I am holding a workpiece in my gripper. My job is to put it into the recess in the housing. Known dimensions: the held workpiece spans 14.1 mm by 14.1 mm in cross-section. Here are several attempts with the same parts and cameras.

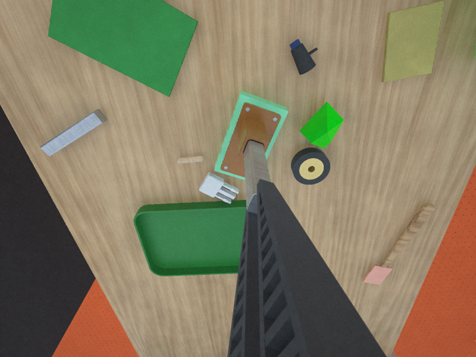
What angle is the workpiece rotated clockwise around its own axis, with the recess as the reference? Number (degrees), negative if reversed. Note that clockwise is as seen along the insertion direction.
0

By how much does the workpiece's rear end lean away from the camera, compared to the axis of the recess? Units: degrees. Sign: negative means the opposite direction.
0

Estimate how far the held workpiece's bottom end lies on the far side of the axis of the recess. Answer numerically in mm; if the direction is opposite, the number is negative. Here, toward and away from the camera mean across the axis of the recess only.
0.0

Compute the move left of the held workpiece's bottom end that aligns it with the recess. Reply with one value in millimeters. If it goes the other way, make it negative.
0.0

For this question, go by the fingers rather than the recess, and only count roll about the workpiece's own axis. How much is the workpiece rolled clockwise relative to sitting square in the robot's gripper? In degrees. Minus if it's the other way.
0
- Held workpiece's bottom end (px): (253, 149)
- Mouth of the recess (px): (253, 149)
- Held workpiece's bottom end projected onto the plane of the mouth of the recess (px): (253, 149)

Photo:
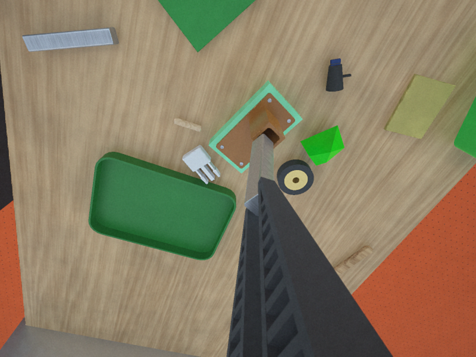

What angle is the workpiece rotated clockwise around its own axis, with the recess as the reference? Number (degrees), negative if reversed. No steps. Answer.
1

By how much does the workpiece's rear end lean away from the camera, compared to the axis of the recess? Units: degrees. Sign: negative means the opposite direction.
3

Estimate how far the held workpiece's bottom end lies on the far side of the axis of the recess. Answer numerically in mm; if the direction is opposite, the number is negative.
1.1

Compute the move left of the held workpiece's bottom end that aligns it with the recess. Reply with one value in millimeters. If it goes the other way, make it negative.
-5.6

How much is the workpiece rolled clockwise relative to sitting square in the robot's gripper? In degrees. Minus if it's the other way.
26
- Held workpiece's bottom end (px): (262, 143)
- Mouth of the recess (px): (268, 138)
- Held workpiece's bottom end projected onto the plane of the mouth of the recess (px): (262, 141)

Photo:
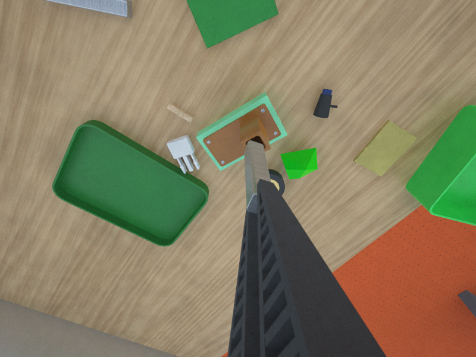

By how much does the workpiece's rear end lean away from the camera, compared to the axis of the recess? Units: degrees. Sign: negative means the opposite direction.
0

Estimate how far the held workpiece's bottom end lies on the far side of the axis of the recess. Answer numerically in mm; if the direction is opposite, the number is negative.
-4.3

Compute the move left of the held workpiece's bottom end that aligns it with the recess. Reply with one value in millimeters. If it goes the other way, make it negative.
-2.3

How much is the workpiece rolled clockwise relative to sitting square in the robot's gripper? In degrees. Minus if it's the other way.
0
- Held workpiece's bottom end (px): (253, 149)
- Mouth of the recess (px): (255, 145)
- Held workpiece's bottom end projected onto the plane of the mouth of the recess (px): (252, 141)

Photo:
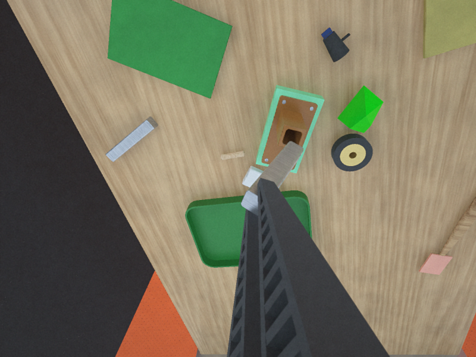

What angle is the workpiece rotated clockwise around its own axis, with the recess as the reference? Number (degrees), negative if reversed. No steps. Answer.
8

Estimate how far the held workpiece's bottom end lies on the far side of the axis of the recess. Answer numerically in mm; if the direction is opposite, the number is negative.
1.4

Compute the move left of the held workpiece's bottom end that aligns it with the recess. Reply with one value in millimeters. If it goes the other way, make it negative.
-0.9

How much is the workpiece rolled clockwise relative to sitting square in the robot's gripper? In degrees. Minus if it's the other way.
2
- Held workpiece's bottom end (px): (293, 150)
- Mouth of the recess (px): (292, 138)
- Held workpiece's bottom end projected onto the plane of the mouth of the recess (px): (291, 139)

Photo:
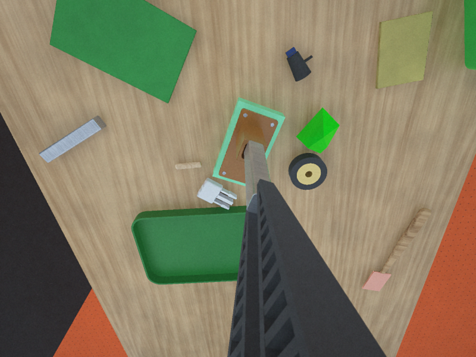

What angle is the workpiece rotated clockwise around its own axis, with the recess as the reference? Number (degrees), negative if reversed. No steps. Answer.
0

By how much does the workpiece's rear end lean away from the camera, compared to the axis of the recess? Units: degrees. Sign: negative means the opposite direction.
2

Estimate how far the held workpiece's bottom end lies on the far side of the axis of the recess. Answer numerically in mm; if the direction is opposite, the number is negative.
-4.0

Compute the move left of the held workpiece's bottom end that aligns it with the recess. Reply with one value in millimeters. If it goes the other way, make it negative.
2.4

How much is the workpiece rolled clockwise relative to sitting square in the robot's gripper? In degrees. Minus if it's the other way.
0
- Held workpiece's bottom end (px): (253, 149)
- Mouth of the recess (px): (251, 153)
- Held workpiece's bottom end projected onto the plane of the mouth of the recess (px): (253, 148)

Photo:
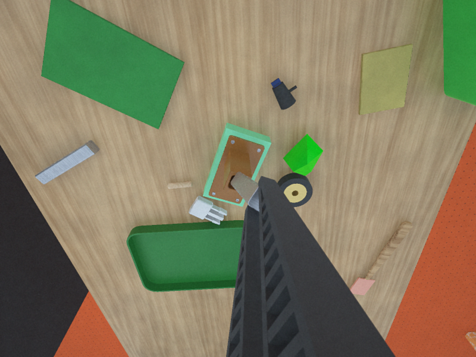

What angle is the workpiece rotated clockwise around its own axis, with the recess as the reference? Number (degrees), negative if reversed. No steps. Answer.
17

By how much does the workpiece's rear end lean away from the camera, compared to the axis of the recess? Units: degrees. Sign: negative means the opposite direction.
-23

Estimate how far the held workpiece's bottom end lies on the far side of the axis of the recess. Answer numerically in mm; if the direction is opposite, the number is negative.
-5.5

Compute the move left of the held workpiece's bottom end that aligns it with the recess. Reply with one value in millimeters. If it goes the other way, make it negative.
2.8

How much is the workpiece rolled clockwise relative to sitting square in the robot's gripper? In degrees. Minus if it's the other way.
17
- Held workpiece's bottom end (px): (240, 181)
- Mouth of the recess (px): (237, 183)
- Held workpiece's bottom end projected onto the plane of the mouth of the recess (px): (240, 178)

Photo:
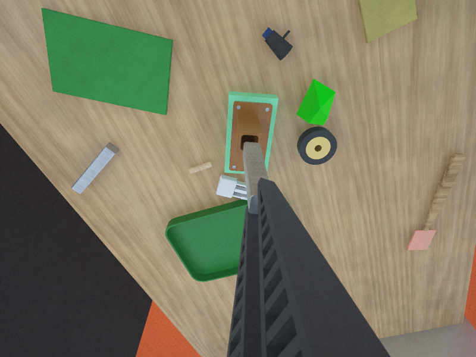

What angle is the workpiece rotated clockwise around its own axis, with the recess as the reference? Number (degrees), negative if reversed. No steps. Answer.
1

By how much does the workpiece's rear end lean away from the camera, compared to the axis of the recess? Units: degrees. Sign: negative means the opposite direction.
0

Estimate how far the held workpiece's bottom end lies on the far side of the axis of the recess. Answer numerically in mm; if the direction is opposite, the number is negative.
1.7

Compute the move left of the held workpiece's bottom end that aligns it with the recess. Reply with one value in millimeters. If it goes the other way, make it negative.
0.9

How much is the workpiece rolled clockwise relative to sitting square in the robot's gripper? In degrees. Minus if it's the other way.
-14
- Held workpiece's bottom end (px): (251, 149)
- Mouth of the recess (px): (249, 143)
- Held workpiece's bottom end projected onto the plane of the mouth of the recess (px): (250, 145)

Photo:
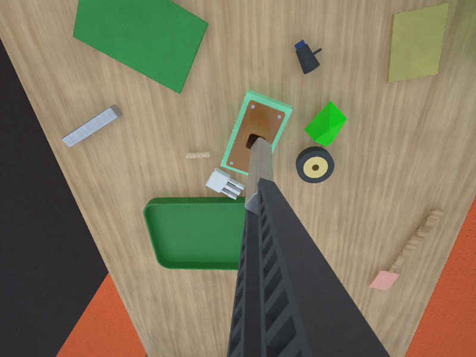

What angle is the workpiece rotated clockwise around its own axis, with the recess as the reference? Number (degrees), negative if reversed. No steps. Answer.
12

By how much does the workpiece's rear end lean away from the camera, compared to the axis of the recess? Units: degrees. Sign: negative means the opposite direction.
3

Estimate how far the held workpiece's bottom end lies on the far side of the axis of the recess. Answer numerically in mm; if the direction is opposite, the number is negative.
-1.5

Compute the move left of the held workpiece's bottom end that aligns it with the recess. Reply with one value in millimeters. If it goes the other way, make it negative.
5.2

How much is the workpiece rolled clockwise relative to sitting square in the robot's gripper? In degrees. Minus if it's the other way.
12
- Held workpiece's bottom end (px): (261, 146)
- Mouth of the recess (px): (255, 143)
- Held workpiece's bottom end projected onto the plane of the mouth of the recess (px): (261, 141)
